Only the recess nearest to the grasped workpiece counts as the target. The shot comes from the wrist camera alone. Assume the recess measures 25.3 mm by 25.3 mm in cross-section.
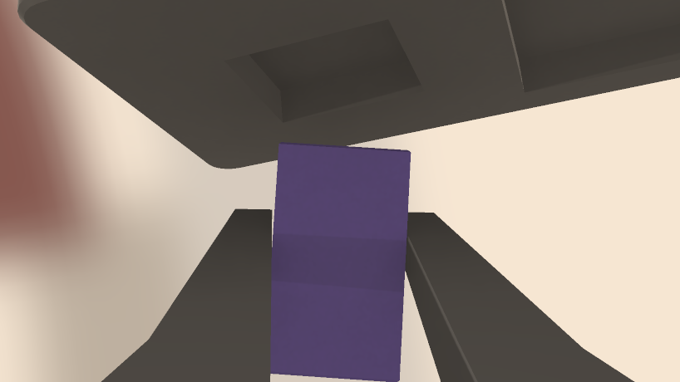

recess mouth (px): [329, 76]
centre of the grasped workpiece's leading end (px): [339, 156]
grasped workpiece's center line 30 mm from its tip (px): [328, 344]
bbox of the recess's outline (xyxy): [224, 19, 424, 122]
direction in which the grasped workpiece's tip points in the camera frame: [0.07, -0.99, 0.10]
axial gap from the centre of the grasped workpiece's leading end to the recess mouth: 11.2 mm
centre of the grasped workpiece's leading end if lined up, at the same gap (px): [335, 141]
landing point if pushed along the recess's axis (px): [333, 93]

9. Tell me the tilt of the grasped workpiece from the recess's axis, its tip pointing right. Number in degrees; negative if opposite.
+9

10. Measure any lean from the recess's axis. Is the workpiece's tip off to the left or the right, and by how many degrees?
The right, 9°

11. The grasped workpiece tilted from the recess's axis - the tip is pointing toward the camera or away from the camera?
toward

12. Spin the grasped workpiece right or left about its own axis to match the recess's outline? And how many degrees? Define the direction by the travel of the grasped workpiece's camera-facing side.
left, 21°

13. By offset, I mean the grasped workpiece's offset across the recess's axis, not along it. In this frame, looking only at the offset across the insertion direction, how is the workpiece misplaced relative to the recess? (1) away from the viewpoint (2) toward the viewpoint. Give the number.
1
